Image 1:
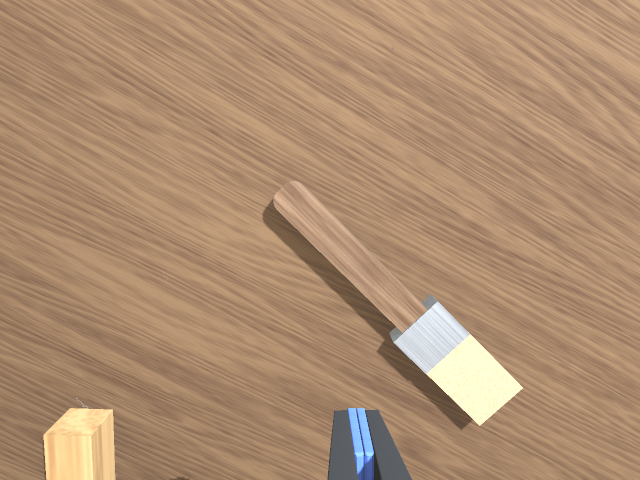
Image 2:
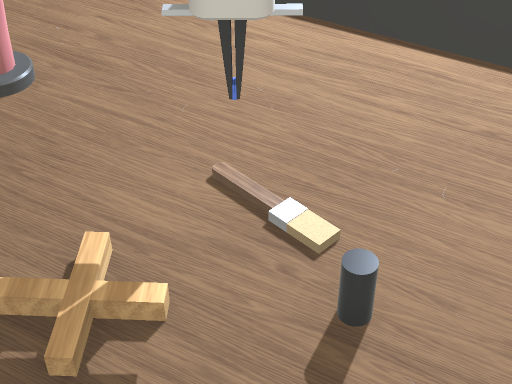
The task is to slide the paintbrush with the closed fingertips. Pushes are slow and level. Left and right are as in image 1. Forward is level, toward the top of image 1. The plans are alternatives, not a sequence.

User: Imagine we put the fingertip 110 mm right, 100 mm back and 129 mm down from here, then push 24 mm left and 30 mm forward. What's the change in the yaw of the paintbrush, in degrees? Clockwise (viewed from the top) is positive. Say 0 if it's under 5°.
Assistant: 0

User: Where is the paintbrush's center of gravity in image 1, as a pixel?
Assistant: (407, 313)

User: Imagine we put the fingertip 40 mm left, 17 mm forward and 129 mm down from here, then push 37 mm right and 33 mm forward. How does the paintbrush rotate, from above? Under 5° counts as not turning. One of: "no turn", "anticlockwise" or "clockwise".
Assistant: clockwise

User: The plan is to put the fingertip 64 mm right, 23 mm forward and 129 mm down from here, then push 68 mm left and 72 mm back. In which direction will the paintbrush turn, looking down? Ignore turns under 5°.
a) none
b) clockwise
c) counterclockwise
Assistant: c

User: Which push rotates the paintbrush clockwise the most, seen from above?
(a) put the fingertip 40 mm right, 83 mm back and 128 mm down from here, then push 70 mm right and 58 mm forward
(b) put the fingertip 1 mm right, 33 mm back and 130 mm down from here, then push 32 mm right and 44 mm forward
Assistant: (b)

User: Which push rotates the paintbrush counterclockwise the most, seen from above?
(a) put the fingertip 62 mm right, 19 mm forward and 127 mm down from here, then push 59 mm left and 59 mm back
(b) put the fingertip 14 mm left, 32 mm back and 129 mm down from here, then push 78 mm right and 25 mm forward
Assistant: (a)

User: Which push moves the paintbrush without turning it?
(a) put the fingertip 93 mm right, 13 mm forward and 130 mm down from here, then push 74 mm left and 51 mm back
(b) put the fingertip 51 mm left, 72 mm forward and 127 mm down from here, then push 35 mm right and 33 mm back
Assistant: (b)

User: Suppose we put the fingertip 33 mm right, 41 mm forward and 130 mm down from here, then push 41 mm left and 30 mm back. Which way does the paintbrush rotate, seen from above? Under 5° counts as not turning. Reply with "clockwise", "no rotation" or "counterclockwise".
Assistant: counterclockwise

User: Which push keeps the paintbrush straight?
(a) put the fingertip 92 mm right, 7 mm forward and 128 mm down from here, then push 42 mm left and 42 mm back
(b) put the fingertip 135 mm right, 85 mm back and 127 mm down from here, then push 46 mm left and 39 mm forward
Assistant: (b)

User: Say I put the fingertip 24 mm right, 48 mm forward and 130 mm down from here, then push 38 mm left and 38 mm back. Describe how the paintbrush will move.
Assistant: It slides, and turns counterclockwise by about 25° (seen from above).

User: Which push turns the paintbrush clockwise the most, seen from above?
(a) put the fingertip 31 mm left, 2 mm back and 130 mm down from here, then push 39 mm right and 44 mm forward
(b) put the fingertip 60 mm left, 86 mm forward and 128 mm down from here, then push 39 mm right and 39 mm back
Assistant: (a)
